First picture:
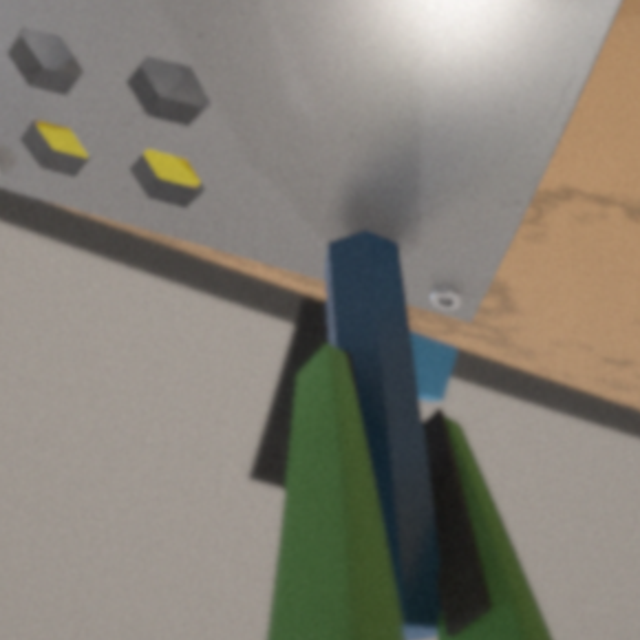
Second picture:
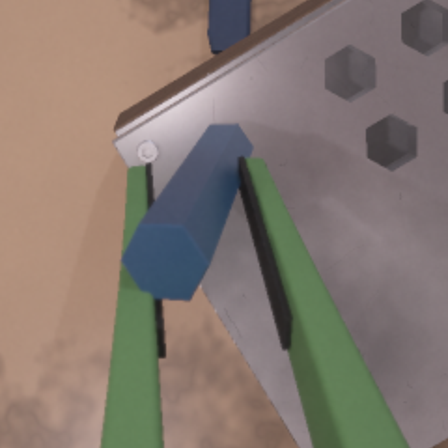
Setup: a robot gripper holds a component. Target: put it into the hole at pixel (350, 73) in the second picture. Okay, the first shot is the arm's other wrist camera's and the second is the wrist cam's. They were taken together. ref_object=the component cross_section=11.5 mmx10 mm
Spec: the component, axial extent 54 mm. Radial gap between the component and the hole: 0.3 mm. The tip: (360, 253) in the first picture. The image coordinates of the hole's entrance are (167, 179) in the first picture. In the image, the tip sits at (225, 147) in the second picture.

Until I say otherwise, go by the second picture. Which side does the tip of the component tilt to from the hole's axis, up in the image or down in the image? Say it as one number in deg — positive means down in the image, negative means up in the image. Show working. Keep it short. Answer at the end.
Tip at (225, 147)
50 mm back along its center line: (170, 250)
If it were straight, that would be at (279, 204)
The difference has a component of 51.5 px down in the image
At about 7.79 px/mm, that's 51.5 / 7.79 = 6.6 mm
Its rear end leans asin(6.6 / 50) = 8° that way, so its tip points up in the image
=> -8
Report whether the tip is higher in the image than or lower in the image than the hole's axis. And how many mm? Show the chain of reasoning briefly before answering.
Tip at (225, 147), hole at (350, 73)
Gap along the axis ≈ 3.0 mm
Pushed straight in, it lands at (223, 145)
Its miss has a component of 71.8 px down in the image
Scale that way ≈ 4.75 px/mm
Offset = 71.8 / 4.75 = 15.1 mm
=> Lower, 15.1 mm
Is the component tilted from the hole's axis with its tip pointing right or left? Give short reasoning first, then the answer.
Tip at (225, 147)
50 mm back along its center line: (170, 250)
If it were straight, that would be at (279, 204)
The difference has a component of 106.4 px left
At about 7.86 px/mm, that's 106.4 / 7.86 = 13.5 mm
Its rear end leans asin(13.5 / 50) = 16° that way, so its tip points right
=> Right
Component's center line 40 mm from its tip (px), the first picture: (387, 524)
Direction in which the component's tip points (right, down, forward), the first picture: [-0.04, -0.81, 0.59]
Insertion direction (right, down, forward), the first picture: [0.26, -0.74, 0.62]
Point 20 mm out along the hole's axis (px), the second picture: (388, 76)
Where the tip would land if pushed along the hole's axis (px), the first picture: (364, 238)
